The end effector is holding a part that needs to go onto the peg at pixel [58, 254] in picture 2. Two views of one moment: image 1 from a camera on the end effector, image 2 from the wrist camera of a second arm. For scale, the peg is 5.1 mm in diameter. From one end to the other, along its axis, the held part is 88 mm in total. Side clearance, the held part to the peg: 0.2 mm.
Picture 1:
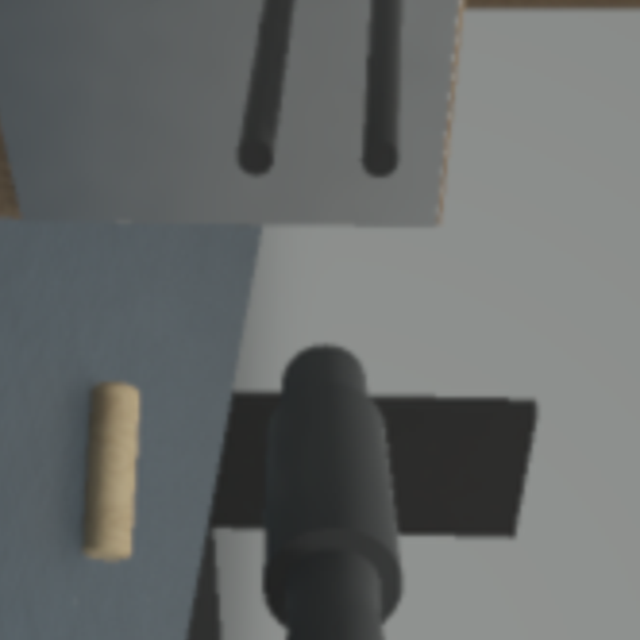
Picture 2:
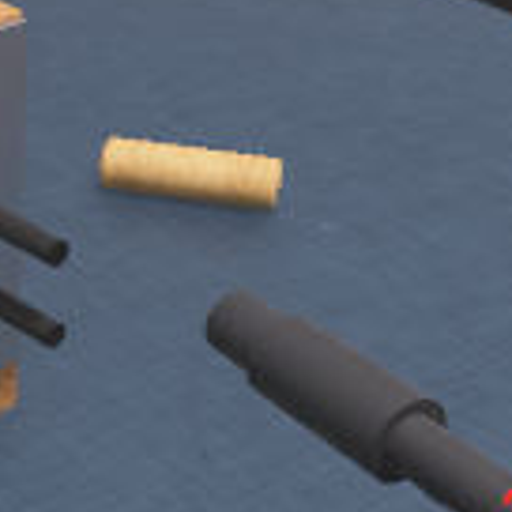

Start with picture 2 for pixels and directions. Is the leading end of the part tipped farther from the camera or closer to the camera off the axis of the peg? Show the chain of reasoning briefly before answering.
If it were straight, the part would be seen about 58° from end-on
It's seen about 46° from end-on
Its rear end leans 58 - 46 = 12° closer to the camera, so its leading end points farther from the camera
Answer: Farther

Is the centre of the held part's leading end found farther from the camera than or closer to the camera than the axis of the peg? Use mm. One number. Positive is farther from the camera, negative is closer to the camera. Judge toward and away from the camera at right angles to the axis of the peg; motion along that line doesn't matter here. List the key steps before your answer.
Picture 2: leading end at (231, 320), peg at (58, 254)
Picture 1: leading end at (323, 384), peg at (380, 159)
Let g be the gap along the axis, d the offset away from picture 2's camera, and s the offset downward in picture 2
s ≈ -4.0 mm
In picture 2 it looks 31.9 mm out along the axis: 0.78 g + 0.63 d + 0.01 s = 31.9
In picture 1 it looks -6.3 mm across the axis (right is positive): -0.63 d - 0.78 s = -6.3
Solving: g = 28.9 mm, d = 15.0 mm
Answer: 15.0
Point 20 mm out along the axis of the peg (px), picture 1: (376, 245)
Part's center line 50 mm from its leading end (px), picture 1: (333, 613)
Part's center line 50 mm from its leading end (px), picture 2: (427, 455)
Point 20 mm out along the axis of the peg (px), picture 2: (138, 297)
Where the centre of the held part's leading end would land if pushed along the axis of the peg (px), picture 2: (114, 258)
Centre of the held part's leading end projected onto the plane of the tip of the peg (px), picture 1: (333, 255)

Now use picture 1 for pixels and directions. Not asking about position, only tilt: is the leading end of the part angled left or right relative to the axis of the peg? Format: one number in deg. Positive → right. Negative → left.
-3

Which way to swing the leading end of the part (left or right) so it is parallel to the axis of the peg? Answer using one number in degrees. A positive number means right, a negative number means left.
3
